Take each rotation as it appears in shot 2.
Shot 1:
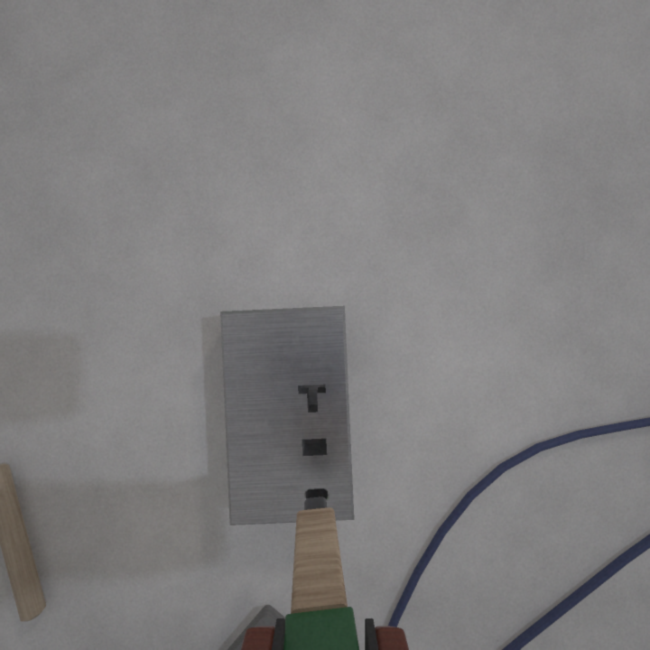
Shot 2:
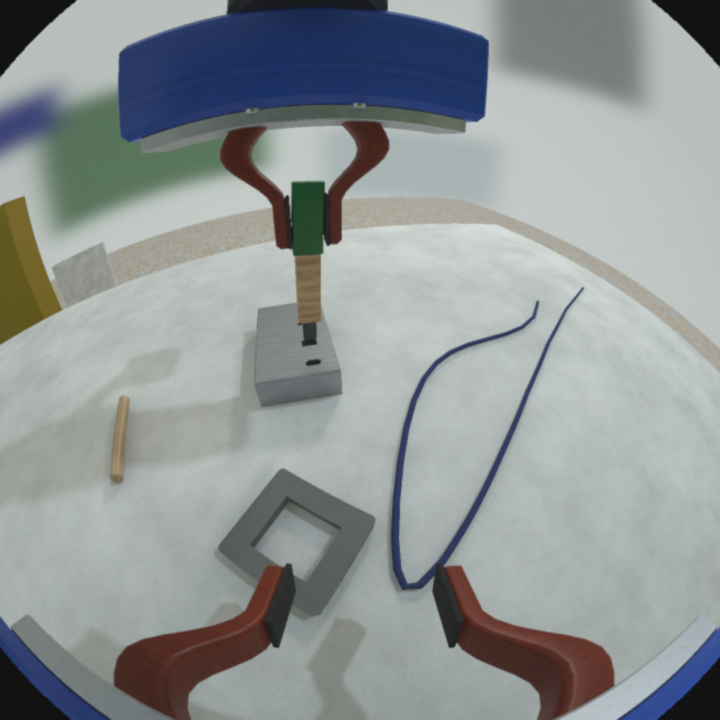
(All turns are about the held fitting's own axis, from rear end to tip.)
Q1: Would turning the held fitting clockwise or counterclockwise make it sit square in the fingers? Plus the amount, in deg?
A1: clockwise, 4 degrees
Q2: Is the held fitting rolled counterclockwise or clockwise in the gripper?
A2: counterclockwise
